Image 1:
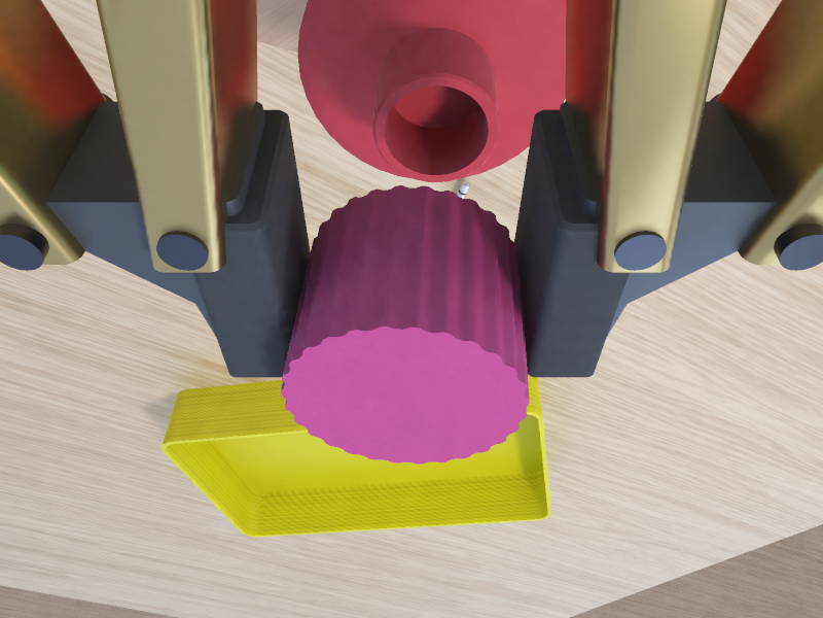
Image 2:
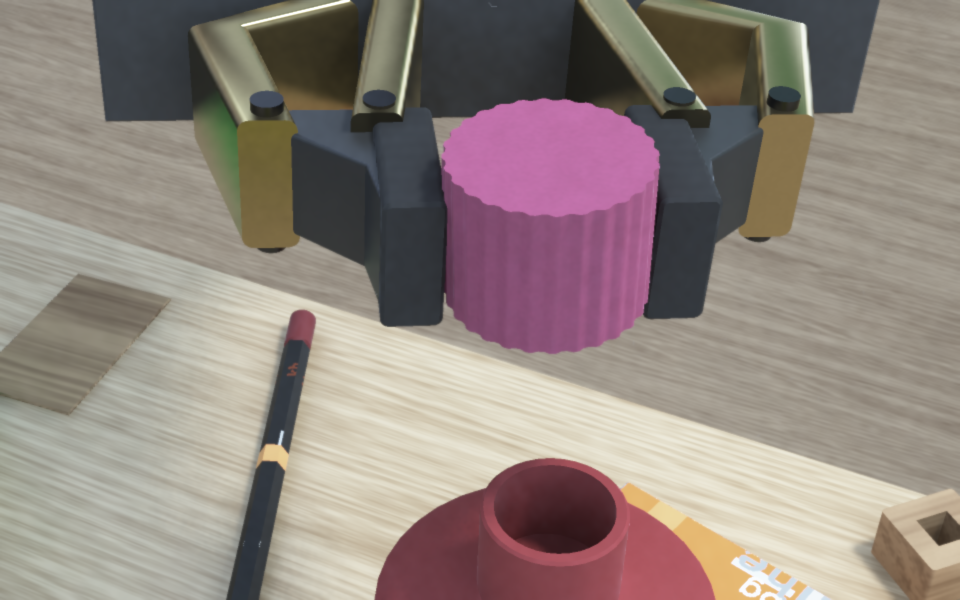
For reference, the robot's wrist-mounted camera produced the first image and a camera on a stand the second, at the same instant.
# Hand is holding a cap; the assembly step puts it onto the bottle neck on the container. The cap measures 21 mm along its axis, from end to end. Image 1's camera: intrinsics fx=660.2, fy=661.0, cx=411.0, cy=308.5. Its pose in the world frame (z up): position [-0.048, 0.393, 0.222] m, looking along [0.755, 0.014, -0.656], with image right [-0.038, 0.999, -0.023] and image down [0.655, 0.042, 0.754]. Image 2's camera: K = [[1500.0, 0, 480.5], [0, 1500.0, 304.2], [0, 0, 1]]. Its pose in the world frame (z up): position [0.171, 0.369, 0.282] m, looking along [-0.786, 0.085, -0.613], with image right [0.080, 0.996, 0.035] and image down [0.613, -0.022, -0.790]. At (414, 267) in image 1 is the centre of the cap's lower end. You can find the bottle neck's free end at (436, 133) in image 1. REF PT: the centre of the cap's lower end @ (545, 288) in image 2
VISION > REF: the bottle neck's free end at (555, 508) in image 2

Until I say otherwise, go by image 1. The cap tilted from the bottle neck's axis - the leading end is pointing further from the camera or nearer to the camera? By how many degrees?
Nearer, 0.2°
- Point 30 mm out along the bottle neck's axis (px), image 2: (569, 349)

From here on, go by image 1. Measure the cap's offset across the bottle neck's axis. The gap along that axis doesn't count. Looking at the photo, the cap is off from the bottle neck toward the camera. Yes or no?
Yes

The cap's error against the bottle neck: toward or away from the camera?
Toward
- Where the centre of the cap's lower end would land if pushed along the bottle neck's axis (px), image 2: (530, 487)
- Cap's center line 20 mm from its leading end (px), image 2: (550, 161)
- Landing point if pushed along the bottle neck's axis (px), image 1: (419, 109)
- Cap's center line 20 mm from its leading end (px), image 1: (404, 396)
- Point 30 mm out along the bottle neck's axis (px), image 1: (436, 255)

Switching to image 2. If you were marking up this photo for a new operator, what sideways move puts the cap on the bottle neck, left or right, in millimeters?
Right, 3.9 mm

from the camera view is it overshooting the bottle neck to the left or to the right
to the left
